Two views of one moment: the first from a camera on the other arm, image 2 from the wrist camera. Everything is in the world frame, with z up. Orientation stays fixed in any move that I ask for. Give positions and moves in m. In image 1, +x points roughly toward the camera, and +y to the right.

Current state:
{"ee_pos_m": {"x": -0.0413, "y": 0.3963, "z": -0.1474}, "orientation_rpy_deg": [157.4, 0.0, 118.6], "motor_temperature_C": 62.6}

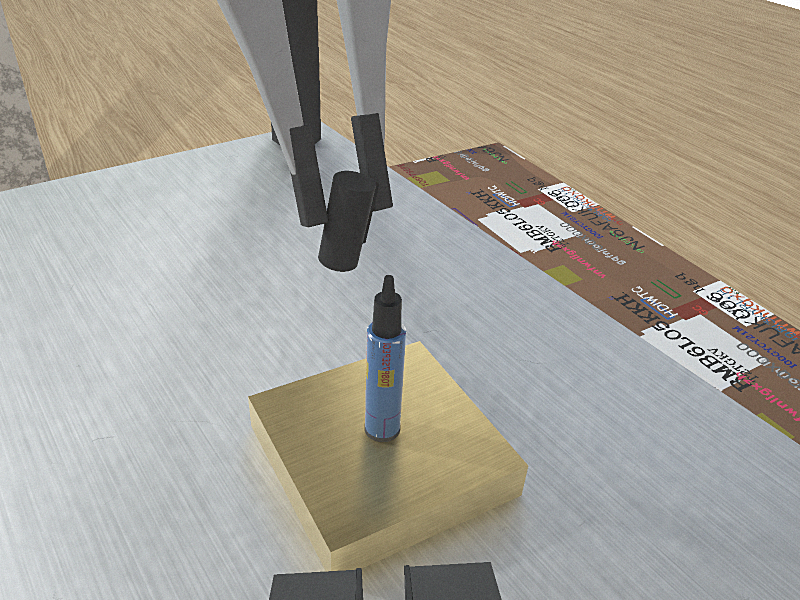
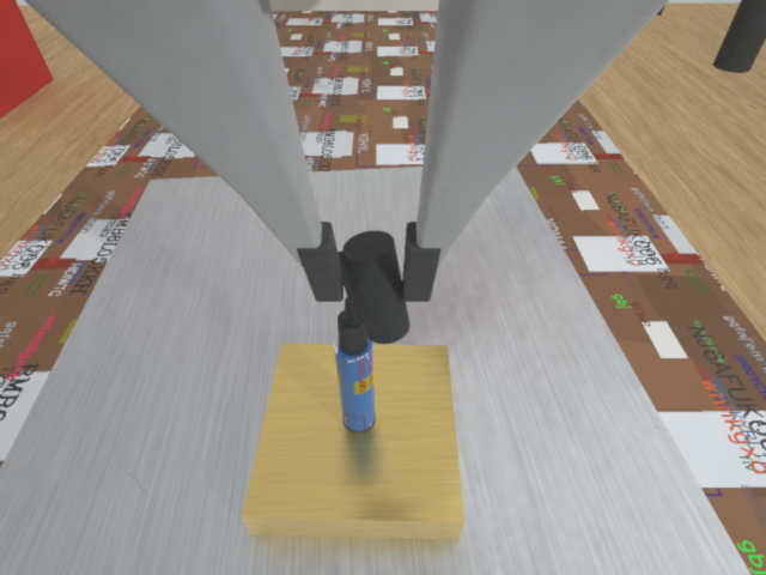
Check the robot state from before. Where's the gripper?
{"x": -0.0413, "y": 0.3963, "z": -0.1474}
